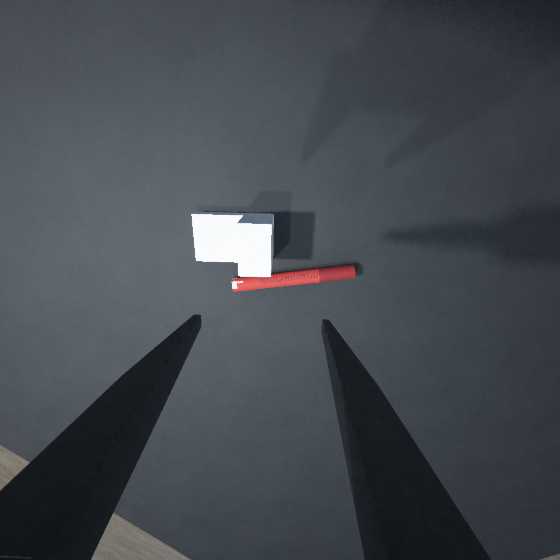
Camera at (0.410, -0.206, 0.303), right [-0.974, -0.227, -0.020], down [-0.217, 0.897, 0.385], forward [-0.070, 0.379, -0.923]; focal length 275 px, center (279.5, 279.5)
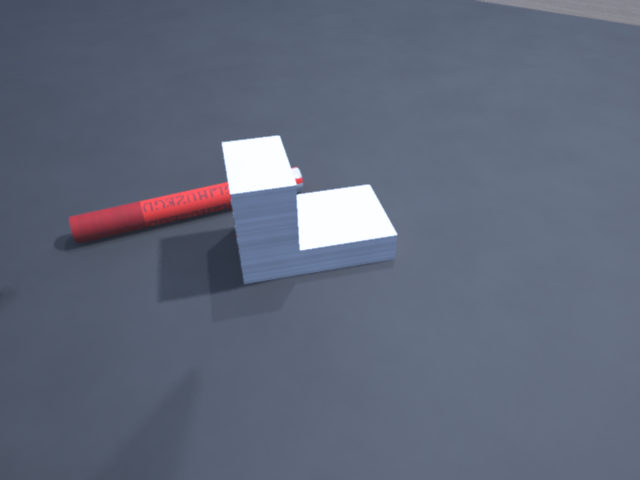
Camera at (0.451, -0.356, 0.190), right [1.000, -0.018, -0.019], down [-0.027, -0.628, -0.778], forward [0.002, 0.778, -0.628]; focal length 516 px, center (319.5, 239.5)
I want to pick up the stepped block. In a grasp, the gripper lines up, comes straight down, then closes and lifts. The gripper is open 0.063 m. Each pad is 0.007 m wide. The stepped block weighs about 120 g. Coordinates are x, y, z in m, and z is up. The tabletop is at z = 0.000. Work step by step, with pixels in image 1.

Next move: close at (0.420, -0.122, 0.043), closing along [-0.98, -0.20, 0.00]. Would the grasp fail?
Open fingertips: (223, 251) and (287, 254)
Their height above the table: 0.043 m
Way in: clear.
The fingers overlap it by 0.015 m from their tips.
Width at the pads: 0.030 m
Once gripped, the pads press on it head-on.
Weight: about 120 g
Center of mass: (244, 241), 0.016 m horizontally from the middle of where it's gripped
The pads can hold that.
Answer: No.
